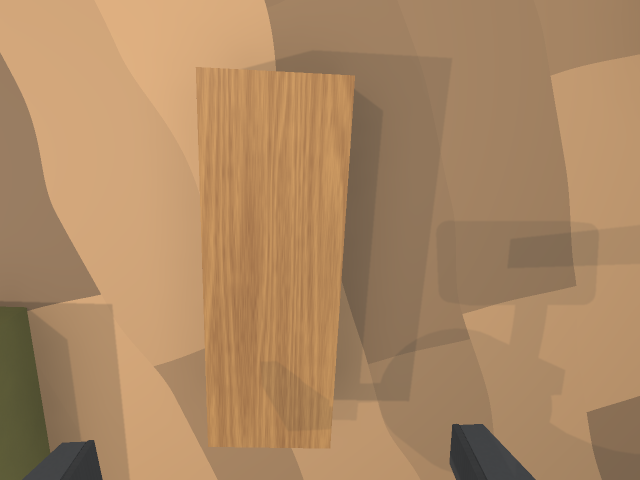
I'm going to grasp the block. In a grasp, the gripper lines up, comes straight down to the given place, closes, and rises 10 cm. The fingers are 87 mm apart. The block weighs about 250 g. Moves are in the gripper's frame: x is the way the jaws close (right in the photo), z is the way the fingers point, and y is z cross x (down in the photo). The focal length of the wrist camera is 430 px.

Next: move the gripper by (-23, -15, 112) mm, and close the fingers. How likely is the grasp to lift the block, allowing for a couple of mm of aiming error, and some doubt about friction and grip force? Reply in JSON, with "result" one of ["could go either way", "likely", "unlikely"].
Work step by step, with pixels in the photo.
Open fingertips: (151, 256) and (330, 250)
Their height above the table: 14 mm
Way in: a finger hits the block at (335, 255).
Answer: {"result": "unlikely"}
